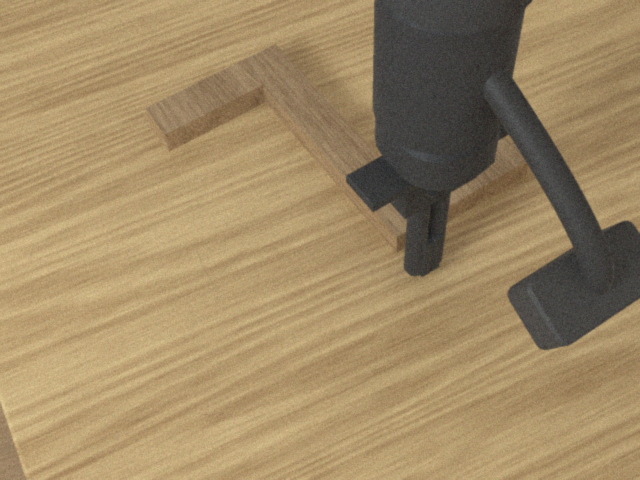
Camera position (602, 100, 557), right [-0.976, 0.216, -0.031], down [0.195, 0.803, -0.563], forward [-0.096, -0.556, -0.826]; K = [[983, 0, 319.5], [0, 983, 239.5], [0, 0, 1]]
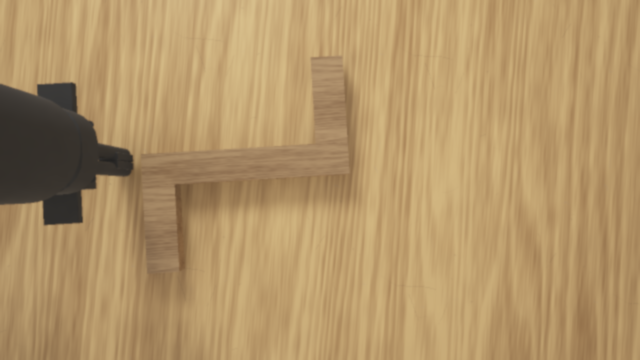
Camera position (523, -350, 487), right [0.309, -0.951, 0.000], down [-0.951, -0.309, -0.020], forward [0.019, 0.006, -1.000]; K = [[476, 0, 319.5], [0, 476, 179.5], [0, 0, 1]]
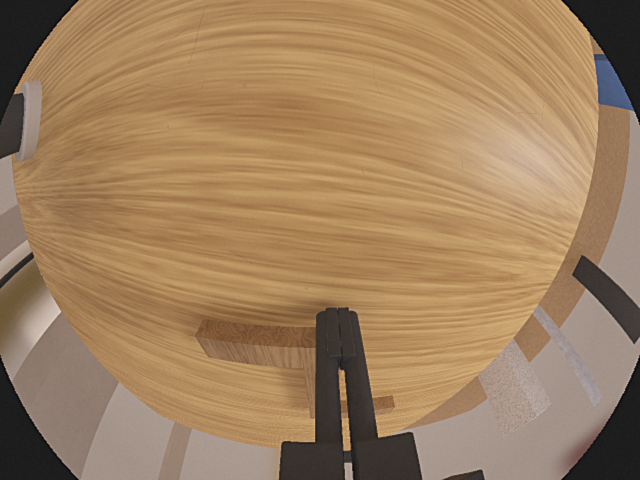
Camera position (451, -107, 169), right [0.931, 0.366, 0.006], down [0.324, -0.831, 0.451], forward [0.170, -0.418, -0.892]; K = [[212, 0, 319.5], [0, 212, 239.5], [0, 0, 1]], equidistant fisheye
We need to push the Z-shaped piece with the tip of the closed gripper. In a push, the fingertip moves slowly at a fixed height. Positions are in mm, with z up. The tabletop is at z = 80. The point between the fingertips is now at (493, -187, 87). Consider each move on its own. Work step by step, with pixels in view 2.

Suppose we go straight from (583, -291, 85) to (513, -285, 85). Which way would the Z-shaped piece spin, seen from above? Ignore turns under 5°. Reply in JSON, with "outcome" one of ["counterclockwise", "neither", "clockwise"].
Center of mass: (246, 164)
Path: (275, 100) to (242, 177)
The line of the push goes through the center of mass.
That leaves almost no lever to turn it.
Answer: {"outcome": "neither"}

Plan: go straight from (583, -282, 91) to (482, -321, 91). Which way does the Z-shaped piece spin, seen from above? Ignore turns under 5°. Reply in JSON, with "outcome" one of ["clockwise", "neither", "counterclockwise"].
Center of mass: (246, 164)
Path: (263, 95) to (271, 225)
Looking along the push, its line passes 18 mm left of the center of mass.
Pushing on the left turns it clockwise.
Answer: {"outcome": "clockwise"}

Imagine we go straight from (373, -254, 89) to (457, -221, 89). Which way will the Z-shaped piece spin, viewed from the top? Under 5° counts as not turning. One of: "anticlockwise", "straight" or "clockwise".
Center of mass: (246, 164)
Path: (153, 325) to (147, 217)
Looking along the push, its line passes 85 mm left of the center of mass.
Pushing on the left turns it clockwise.
Answer: clockwise
